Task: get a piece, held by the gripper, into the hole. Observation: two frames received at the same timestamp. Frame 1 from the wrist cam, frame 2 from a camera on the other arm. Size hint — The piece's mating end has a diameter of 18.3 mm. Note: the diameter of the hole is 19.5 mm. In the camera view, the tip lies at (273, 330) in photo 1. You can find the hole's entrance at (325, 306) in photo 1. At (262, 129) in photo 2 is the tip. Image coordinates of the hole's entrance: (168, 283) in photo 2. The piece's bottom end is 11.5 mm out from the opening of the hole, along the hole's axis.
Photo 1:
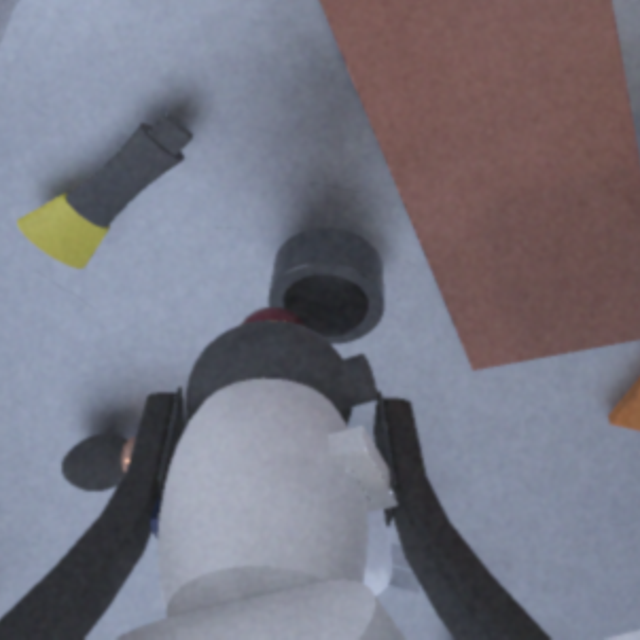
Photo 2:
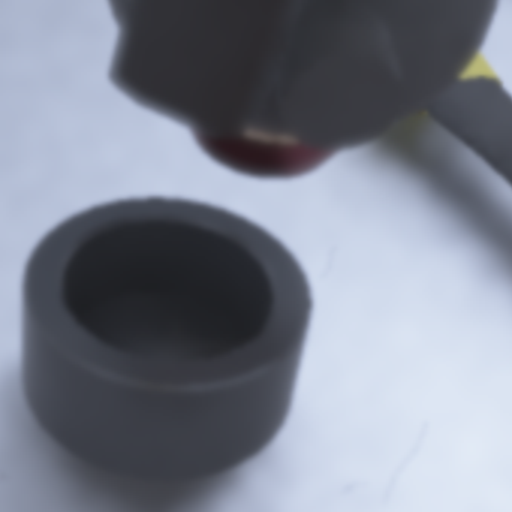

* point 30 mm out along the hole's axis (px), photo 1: (317, 423)
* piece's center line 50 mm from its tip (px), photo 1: (261, 578)
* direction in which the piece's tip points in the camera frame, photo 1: [0.00, -0.50, 0.86]
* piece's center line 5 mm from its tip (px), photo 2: (272, 85)
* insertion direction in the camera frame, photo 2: [-0.08, 0.72, 0.69]
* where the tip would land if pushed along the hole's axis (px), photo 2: (245, 228)
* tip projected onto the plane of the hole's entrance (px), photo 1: (279, 290)

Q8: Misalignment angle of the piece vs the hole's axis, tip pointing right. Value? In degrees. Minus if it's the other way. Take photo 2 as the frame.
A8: -3

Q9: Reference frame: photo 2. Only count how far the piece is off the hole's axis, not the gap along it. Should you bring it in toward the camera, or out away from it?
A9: In toward the camera

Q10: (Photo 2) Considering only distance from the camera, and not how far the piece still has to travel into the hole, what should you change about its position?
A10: Move it closer to the camera

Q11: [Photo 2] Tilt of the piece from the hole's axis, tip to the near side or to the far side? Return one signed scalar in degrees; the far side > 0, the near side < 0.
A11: 6

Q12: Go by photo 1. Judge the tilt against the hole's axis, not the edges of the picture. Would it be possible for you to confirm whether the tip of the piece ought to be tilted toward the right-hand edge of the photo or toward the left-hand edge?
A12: It ought to be tilted toward the right-hand edge.

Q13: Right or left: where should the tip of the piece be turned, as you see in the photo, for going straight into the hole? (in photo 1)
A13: right
